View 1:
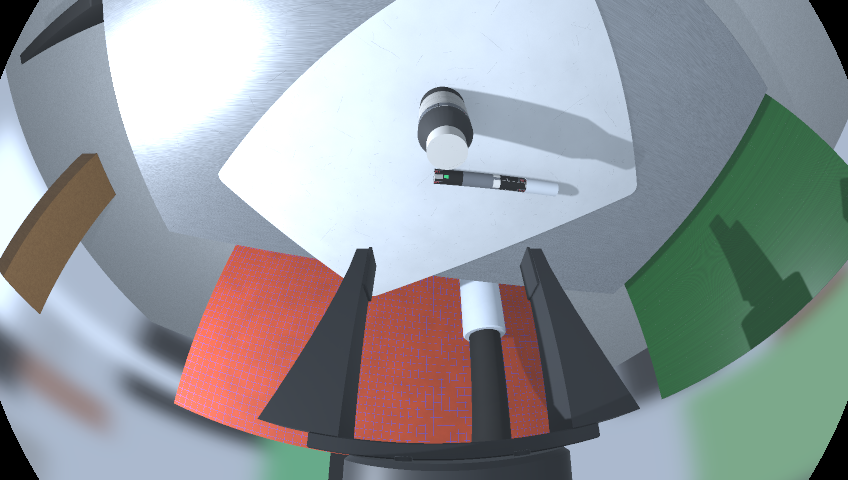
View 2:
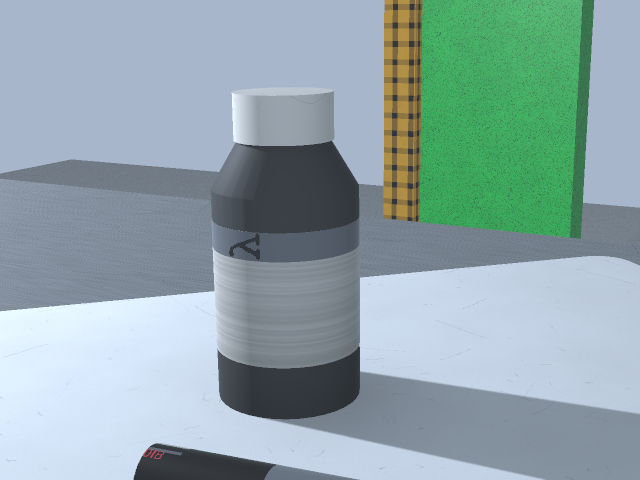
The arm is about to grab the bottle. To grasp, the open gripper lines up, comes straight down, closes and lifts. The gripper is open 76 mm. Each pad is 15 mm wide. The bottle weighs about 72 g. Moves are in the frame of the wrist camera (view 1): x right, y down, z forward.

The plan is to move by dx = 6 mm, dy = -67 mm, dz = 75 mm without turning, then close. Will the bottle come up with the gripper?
No.

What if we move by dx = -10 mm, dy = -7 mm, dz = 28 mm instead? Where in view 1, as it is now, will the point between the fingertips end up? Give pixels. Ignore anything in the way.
(429, 242)

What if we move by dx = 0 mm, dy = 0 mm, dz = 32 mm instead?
(445, 253)

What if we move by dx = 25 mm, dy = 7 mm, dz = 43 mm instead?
(481, 263)

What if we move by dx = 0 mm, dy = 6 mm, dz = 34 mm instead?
(444, 262)

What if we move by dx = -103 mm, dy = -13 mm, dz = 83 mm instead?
(316, 234)

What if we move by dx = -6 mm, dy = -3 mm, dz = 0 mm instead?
(437, 249)

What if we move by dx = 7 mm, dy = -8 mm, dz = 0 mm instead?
(463, 241)

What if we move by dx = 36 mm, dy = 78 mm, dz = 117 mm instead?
(474, 330)
